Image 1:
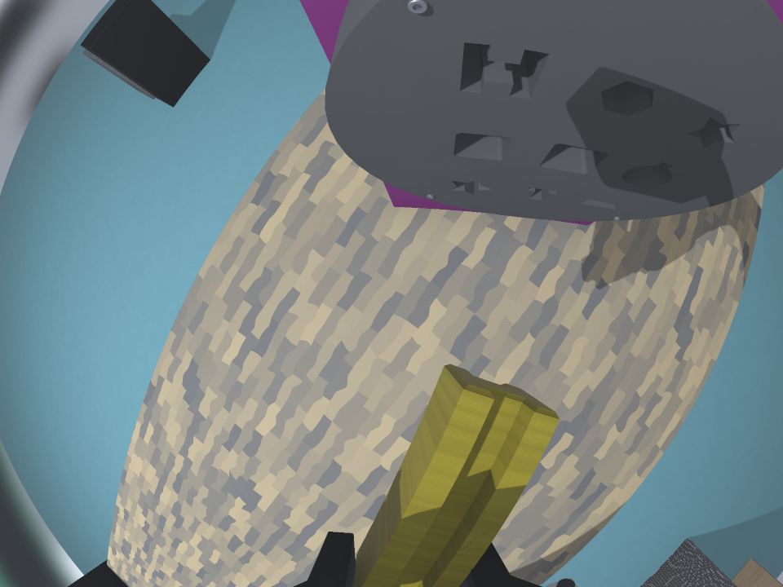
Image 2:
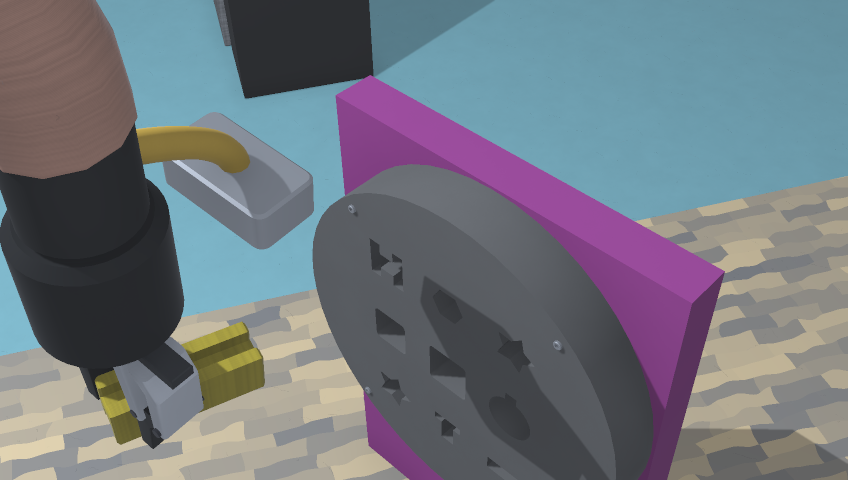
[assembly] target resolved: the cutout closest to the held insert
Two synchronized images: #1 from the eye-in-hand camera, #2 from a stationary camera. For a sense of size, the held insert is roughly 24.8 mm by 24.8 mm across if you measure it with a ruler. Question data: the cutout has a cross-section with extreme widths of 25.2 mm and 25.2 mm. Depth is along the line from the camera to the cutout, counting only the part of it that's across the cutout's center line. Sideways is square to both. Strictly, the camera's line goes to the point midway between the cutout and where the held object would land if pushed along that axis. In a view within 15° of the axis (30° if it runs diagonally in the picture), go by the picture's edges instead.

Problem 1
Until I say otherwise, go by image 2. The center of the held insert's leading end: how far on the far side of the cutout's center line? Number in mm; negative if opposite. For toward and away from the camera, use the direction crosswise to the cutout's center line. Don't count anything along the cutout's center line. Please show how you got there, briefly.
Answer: Image 2: tip at (255, 353), cutout at (386, 265)
Image 1: tip at (499, 386), cutout at (501, 72)
Let g be the gap along the axis, d the offset away from image 2's camera, and s the offset downward in image 2
s ≈ -3.1 mm
In image 2 it looks 79.5 mm out along the axis: 0.88 g + 0.48 d = 79.5
In image 1 it looks 1.3 mm across the axis (right is positive): -0.75 d + 0.66 s = 1.3
Solving: g = 92.8 mm, d = -4.5 mm
=> -4.5

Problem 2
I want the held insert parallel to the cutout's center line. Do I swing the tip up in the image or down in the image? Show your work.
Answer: Tip at (255, 353)
50 mm back along its center line: (158, 391)
If it were straight, that would be at (173, 412)
The difference has a component of 25.8 px up in the image
At about 2.08 px/mm, that's 25.8 / 2.08 = 12.4 mm
Its back end leans asin(12.4 / 50) = 14° that way, so its tip points down in the image
=> Up

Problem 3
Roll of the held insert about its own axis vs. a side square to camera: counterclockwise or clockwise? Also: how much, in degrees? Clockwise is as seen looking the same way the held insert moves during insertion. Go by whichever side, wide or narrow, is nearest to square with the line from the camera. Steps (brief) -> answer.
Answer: Across its tip, its midline runs from (246, 336) to (264, 369)
Square to the camera, that would run from (247, 332) to (263, 374)
So it's rolled about 33° counterclockwise
=> 33° counterclockwise

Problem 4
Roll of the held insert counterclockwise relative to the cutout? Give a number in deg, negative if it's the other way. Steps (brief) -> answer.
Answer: Across its tip, its midline runs from (246, 336) to (264, 369)
Matched to the cutout, that would run from (246, 338) to (263, 368)
So it's rolled about 7° clockwise
=> -7

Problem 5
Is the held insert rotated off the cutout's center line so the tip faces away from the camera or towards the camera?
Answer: Towards
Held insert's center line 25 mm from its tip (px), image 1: (459, 472)
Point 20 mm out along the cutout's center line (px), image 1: (504, 123)
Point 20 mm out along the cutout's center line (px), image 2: (360, 284)
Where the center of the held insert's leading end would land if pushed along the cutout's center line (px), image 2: (386, 258)
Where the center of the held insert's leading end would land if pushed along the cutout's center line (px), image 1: (504, 62)
